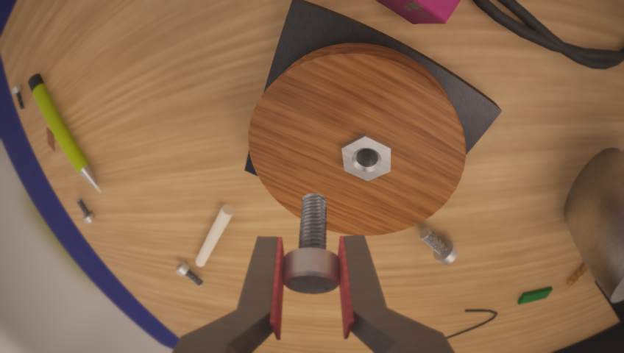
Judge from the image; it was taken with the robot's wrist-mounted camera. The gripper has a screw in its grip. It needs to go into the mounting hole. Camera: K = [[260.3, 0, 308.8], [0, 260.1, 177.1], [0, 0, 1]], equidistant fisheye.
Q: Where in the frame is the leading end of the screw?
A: (314, 200)
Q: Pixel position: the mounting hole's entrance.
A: (366, 160)
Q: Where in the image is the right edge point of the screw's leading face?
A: (326, 201)
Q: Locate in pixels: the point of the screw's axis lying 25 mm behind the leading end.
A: (311, 272)
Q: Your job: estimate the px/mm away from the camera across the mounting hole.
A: 2.1
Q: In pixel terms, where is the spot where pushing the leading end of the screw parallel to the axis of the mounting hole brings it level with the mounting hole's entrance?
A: (327, 156)
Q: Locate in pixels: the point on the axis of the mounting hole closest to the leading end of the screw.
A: (361, 205)
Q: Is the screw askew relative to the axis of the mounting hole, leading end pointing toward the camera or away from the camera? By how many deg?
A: Toward, 3 degrees
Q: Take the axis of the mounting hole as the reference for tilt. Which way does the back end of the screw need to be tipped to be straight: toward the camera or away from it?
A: The back end needs to be tipped toward the camera.
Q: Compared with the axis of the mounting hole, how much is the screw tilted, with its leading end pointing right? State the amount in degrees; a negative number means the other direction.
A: -12
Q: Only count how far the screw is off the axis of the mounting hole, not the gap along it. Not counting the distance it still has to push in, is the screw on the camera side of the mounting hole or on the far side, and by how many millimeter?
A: On the far side, 2.4 mm.
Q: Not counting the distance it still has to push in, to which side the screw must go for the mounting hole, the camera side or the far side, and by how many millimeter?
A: To the camera side, 2.4 mm.
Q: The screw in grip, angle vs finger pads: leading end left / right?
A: Right
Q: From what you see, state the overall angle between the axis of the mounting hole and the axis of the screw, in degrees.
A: 12 degrees
